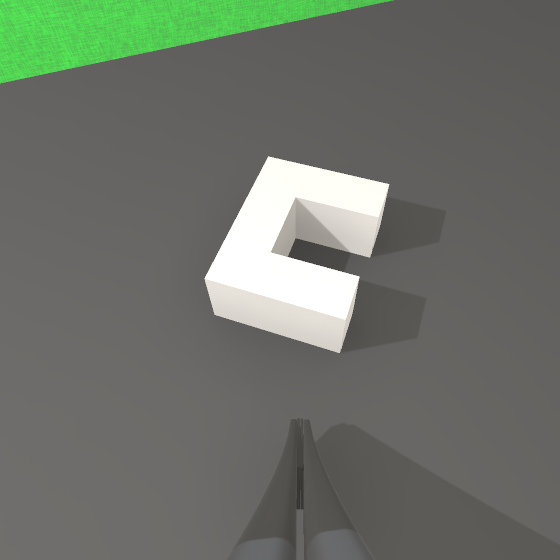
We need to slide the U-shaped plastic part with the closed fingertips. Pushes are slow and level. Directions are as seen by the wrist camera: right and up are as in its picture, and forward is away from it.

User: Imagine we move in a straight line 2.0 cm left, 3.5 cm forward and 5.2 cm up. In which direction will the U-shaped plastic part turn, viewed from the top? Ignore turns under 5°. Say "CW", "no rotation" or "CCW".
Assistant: CW

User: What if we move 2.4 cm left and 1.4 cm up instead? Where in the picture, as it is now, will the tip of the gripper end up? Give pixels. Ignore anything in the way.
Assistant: (238, 399)
